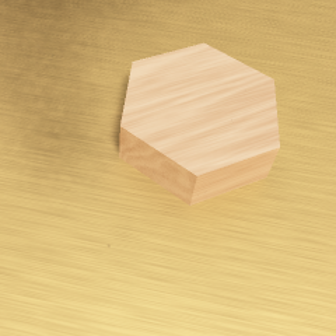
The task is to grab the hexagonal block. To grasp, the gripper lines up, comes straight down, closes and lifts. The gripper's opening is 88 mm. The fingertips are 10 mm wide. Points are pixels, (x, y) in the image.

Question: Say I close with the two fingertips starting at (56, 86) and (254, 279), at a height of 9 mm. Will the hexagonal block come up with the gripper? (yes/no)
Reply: no
